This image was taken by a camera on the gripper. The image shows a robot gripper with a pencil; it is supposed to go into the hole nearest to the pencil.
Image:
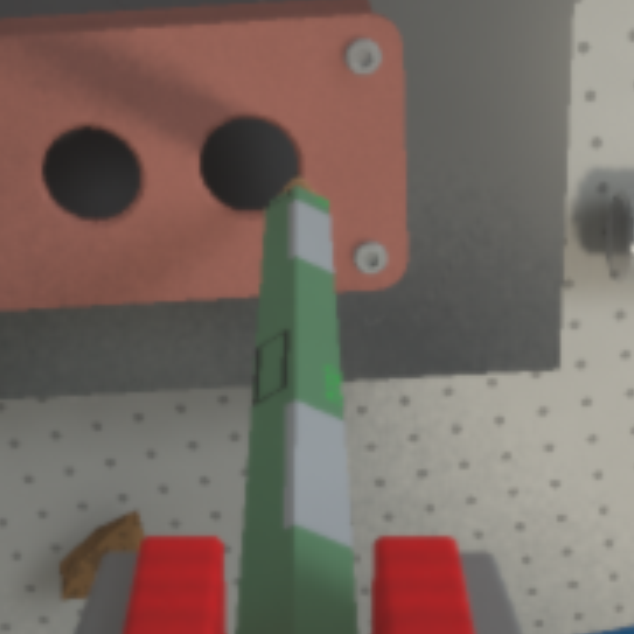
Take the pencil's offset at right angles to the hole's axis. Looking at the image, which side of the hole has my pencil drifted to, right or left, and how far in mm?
Right, 7.2 mm

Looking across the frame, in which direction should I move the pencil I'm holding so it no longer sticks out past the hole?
To the left.
